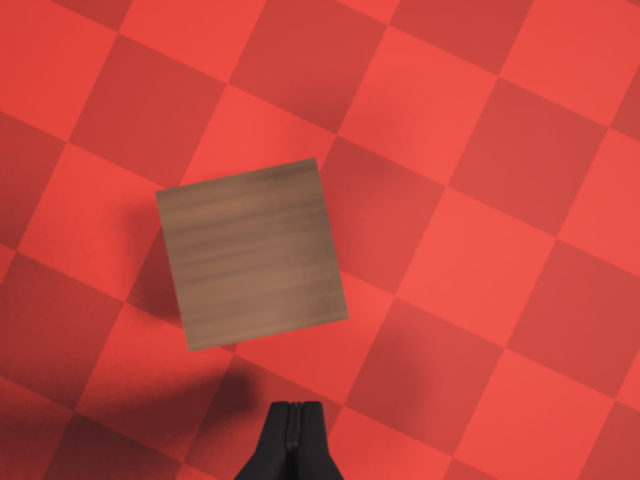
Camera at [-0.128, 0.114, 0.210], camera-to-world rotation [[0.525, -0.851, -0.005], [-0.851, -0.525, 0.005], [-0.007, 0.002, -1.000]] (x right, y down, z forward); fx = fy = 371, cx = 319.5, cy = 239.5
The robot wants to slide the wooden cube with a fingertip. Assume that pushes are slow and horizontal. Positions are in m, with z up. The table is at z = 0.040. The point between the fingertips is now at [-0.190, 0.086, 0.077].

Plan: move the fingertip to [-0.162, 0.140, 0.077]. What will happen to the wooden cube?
It slides, and turns clockwise by about 35° (seen from above).

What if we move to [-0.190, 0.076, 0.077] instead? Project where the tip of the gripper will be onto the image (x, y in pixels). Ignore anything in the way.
[320, 441]

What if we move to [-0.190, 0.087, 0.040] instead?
[301, 386]

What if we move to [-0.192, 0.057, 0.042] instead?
[354, 424]

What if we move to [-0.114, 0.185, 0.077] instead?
[174, 101]

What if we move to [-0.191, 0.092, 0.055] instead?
[286, 394]
